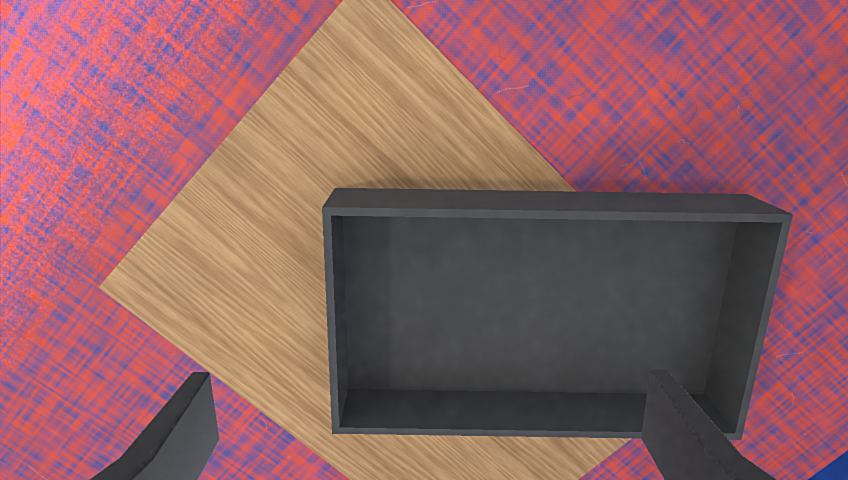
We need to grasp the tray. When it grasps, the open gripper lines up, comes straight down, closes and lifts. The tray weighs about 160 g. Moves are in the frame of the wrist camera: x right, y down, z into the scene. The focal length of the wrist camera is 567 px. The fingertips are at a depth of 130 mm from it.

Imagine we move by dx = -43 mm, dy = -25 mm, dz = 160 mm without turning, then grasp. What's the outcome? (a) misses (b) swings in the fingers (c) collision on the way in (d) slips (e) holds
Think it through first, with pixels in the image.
Open fingertips: (246, 265) and (439, 264)
Their height above the table: 21 mm
Way in: clear.
The fingers overlap it by 18 mm from their tips.
Width at the pads: 3 mm
Once gripped, the pads press on it head-on.
Weight: about 160 g
Center of mass: (536, 308), 110 mm horizontally from the middle of where it's gripped
The pads can hold that.
Answer: e

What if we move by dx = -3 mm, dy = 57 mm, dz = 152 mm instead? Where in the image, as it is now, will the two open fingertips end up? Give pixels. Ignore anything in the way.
(322, 432) and (520, 431)

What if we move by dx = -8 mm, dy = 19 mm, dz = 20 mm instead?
(212, 456) and (586, 455)
